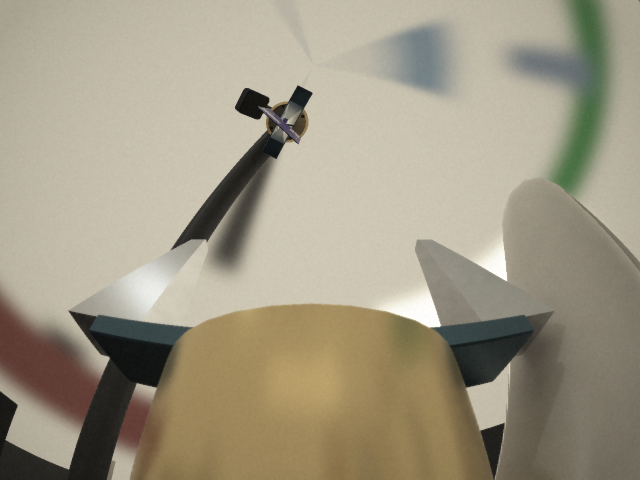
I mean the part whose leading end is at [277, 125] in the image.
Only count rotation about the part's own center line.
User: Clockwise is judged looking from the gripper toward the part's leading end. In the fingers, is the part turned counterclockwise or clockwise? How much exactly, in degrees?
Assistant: 15.6° counterclockwise

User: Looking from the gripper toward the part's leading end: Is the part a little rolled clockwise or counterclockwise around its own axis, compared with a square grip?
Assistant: counterclockwise
